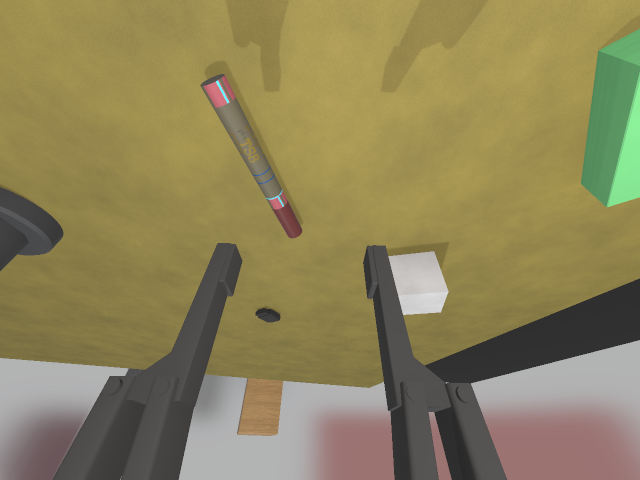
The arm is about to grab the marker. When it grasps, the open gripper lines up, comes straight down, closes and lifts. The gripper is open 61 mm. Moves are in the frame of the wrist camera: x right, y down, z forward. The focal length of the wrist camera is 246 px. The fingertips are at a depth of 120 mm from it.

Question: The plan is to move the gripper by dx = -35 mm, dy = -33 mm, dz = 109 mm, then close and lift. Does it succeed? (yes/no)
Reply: yes

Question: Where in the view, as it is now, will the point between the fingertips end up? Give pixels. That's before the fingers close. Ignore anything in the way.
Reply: [272, 211]

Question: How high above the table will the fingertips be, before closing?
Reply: 8 mm
